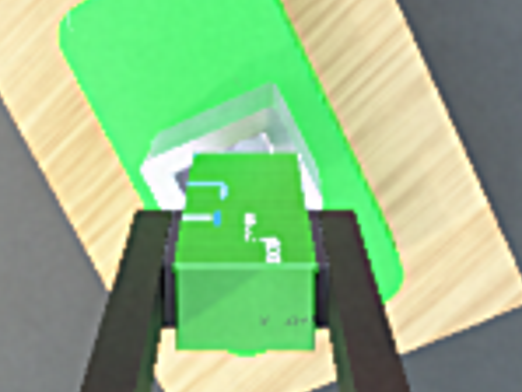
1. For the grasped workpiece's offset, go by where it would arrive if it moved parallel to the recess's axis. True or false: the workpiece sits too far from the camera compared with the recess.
False
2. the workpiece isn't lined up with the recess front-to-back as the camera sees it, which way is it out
forward, toward the camera
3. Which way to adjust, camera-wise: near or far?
Far.
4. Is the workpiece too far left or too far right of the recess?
right
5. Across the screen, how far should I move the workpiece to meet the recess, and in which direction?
3 mm to the left
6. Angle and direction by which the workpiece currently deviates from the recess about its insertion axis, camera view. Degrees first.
25.8° clockwise
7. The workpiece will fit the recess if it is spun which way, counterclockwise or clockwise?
counterclockwise
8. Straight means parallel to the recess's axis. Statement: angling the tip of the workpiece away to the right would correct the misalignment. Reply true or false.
true
